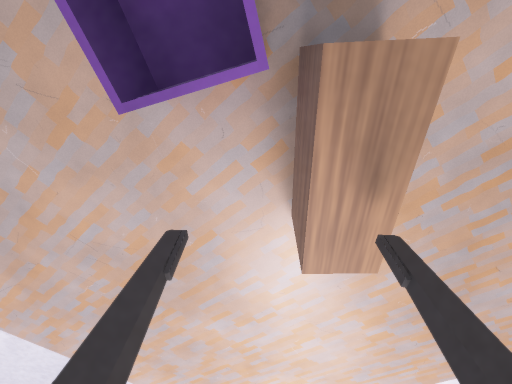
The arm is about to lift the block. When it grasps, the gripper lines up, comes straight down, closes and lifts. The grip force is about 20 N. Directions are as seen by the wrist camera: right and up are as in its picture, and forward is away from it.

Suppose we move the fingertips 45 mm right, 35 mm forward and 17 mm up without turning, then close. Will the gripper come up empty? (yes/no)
no
